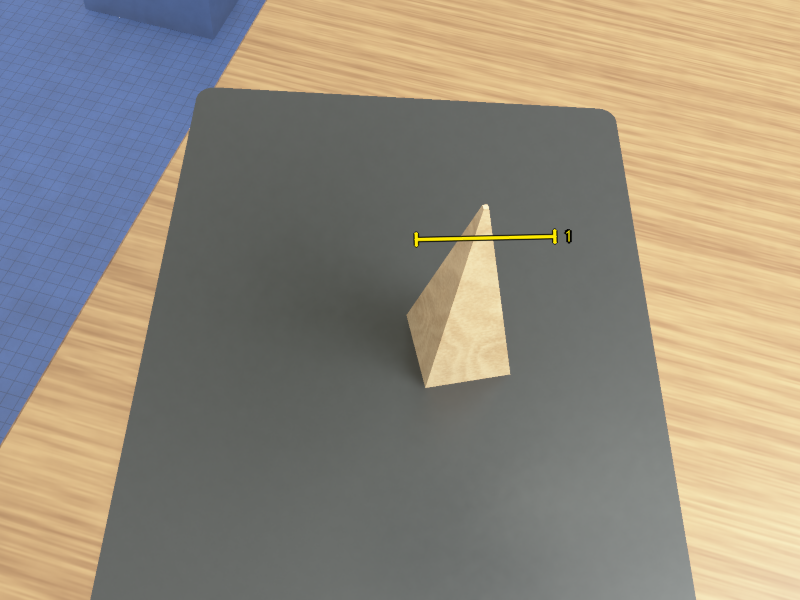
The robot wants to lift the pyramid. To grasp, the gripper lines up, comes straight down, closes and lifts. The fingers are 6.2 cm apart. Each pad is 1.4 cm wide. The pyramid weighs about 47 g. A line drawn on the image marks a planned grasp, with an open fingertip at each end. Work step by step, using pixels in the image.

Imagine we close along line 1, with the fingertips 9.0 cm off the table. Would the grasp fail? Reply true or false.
Open fingertips: [416, 239] and [554, 236]
Way in: clear.
The fingers overlap it by 2.0 cm from their tips.
Width at the pads: 1.0 cm
Once gripped, the pads press on it about 10° from head-on.
Weight: about 47 g
Center of mass: [463, 313], 0.0 cm horizontally from the middle of where it's gripped
The pads can hold that.
Answer: false
